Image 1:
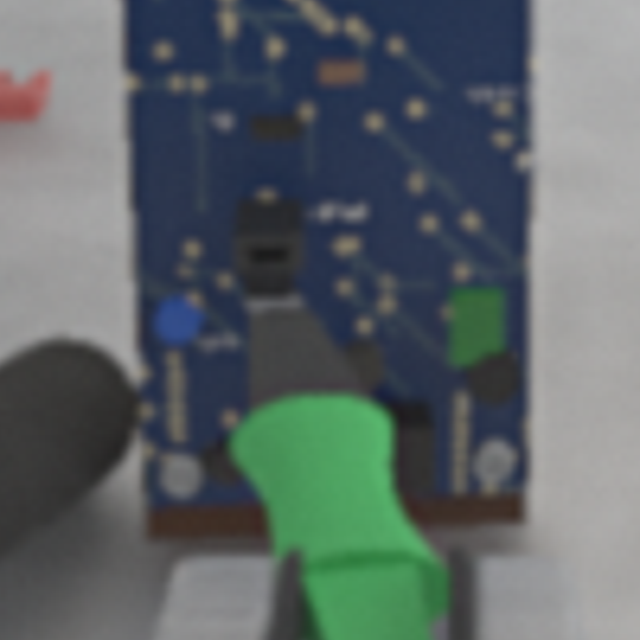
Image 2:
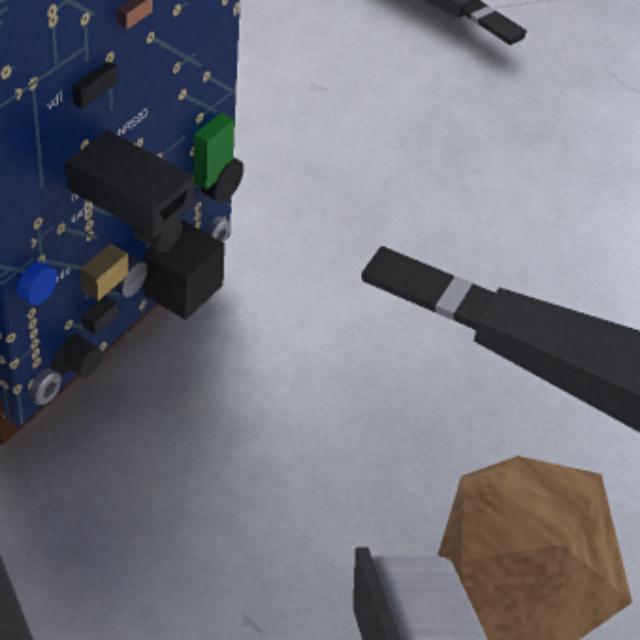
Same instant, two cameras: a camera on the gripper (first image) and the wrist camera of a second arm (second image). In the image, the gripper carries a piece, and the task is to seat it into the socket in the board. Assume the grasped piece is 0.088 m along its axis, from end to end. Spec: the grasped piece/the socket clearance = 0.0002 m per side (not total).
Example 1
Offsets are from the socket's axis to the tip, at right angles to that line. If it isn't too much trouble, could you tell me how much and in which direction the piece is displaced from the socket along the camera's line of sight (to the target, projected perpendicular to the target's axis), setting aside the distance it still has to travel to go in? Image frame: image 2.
6 mm toward the camera
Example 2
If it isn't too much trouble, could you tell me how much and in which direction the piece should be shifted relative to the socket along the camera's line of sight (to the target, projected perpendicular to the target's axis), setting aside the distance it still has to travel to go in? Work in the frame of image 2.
6 mm away from the camera
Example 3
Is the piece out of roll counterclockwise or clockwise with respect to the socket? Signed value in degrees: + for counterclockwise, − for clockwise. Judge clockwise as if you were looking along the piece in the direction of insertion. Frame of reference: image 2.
0
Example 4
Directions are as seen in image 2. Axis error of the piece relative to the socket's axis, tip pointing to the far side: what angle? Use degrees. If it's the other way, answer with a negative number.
-4
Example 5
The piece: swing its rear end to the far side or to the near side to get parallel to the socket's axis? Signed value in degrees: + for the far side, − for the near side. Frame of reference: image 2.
-4
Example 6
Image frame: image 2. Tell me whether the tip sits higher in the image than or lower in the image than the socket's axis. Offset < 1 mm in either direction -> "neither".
higher
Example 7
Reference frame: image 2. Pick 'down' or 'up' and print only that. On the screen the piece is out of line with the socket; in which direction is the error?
up
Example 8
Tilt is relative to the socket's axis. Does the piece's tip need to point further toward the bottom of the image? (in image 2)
No
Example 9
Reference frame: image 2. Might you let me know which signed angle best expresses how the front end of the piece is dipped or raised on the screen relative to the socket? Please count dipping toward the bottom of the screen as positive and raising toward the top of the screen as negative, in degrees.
+5°
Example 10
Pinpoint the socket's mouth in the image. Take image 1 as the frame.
(268,255)
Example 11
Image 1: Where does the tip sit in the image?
(264,277)
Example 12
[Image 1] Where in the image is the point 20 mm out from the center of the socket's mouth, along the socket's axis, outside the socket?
(267,313)
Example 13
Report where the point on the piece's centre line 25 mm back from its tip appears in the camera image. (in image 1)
(291,368)
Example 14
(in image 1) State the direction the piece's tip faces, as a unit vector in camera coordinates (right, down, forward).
[-0.20, -0.23, 0.95]
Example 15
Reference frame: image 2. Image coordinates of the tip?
(370,264)
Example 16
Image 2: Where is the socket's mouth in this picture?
(173,206)
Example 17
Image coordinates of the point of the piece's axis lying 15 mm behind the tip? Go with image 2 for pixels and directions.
(489,315)
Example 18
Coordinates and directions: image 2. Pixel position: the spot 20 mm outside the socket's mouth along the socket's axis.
(296,274)
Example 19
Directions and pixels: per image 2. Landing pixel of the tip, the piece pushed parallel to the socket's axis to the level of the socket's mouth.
(173,161)
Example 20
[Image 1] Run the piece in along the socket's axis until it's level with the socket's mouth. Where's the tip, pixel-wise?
(267,193)
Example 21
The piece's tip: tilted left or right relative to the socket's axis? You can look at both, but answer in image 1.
left
